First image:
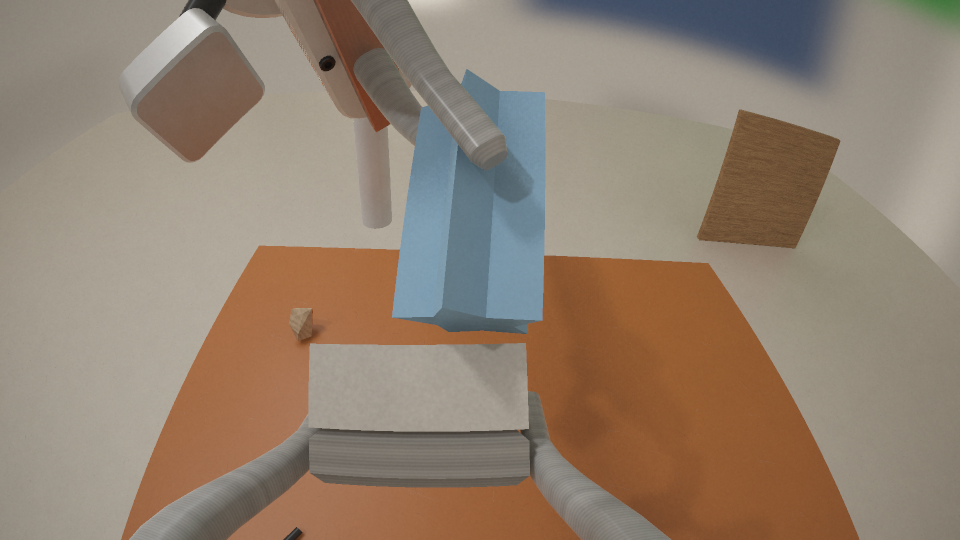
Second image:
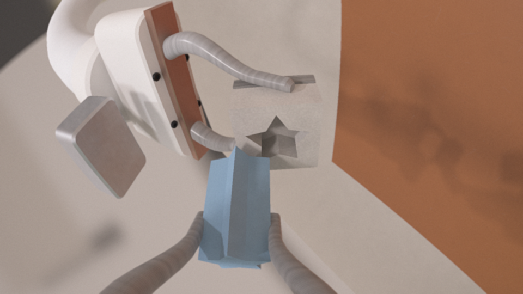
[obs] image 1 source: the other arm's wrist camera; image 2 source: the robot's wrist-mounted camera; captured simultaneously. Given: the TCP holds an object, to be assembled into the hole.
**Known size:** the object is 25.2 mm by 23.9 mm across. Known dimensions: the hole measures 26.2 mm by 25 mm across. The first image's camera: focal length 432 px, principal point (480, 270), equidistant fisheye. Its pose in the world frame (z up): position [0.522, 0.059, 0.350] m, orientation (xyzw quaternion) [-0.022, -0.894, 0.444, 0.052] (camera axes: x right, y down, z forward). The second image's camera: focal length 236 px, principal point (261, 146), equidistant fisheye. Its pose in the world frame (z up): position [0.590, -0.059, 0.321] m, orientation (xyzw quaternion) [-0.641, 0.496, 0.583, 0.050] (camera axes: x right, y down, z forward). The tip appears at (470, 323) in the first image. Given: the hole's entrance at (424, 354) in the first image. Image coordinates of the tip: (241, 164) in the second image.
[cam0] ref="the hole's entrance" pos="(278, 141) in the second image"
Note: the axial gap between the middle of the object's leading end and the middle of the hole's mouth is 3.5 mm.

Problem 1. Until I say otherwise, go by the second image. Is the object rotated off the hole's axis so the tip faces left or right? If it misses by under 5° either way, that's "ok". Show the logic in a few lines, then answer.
Tip at (241, 164)
30 mm back along its center line: (237, 230)
If it were straight, that would be at (235, 227)
The difference has a component of 0.9 px right
At about 2.73 px/mm, that's 0.9 / 2.73 = 0.3 mm
Its tail end leans asin(0.3 / 30) = 1° that way, so its tip points left
Answer: ok
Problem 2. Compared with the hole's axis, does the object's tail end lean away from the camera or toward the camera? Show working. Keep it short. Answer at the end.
If it were straight, the object would be seen about 50° from end-on
It's seen about 55° from end-on
Its tail end leans 55 - 50 = 5° away from the camera, so its tip points toward the camera
Answer: away
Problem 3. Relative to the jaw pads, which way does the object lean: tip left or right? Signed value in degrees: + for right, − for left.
-1
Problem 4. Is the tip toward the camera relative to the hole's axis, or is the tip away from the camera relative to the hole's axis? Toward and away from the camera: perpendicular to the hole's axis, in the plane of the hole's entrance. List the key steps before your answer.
The second image: tip at (241, 164), hole at (278, 141)
The first image: tip at (470, 323), hole at (424, 354)
Let g be the gap along the axis, d the offset away from the second image's camera, and s the offset to the right in the second image
s ≈ -15.4 mm
In the second image it looks 9.2 mm out along the axis: 0.7 g + 0.71 d + 0.08 s = 9.2
In the first image it looks 5.0 mm out along the axis: 1.0 g + 0.02 d - 0.08 s = 5.0
Solving: g = 3.5 mm, d = 11.2 mm
Answer: away
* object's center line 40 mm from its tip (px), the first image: (485, 122)
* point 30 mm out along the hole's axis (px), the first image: (425, 216)
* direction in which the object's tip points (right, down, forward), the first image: [-0.07, 0.96, -0.28]
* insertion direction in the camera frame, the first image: [0.02, 0.96, -0.28]
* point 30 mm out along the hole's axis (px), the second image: (281, 205)
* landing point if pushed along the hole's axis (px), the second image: (241, 158)
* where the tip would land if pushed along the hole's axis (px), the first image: (470, 344)
